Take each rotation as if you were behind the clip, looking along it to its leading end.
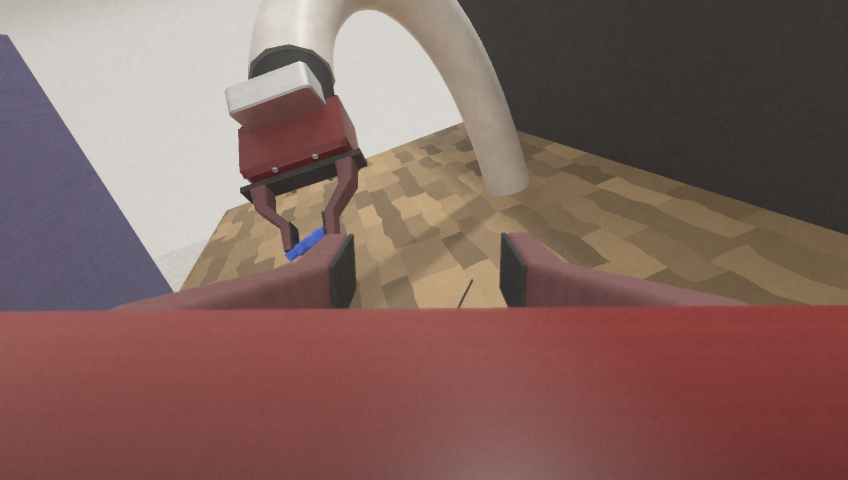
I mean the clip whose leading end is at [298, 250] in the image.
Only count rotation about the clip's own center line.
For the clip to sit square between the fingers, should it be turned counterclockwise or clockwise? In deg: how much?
Counterclockwise, 19 degrees
